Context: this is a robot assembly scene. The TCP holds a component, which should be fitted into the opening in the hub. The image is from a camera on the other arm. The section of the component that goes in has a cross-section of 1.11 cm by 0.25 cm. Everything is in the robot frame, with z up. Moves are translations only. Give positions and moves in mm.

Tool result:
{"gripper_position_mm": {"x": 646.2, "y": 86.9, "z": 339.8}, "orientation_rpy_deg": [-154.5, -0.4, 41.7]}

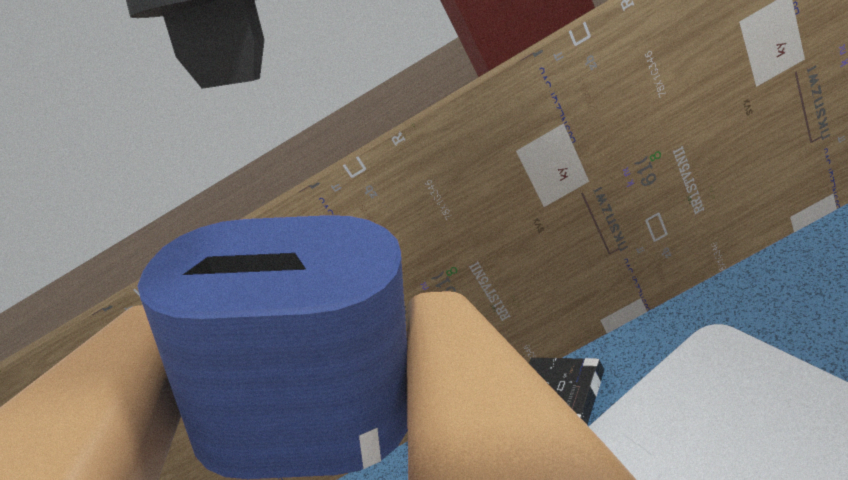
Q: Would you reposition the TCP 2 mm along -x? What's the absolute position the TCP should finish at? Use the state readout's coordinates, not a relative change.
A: {"x": 644.2, "y": 86.9, "z": 339.8}
